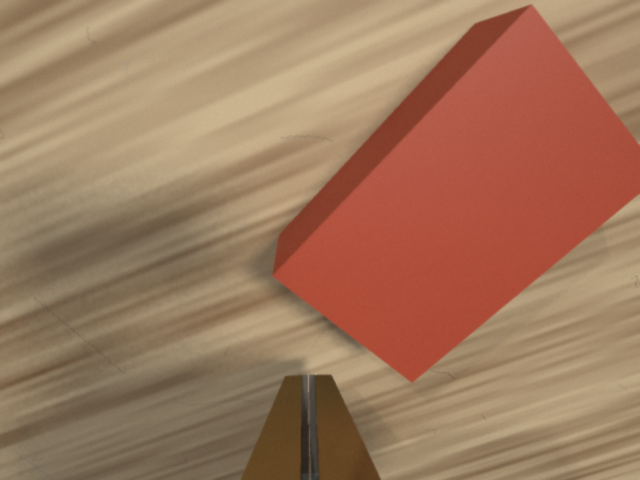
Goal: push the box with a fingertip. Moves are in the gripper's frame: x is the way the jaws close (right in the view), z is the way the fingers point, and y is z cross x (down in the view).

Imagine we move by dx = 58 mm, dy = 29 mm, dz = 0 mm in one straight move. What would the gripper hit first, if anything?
Nothing

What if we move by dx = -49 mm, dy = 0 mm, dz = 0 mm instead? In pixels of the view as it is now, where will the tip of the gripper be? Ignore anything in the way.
[95, 386]

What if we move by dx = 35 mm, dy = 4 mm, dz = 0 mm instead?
[454, 389]
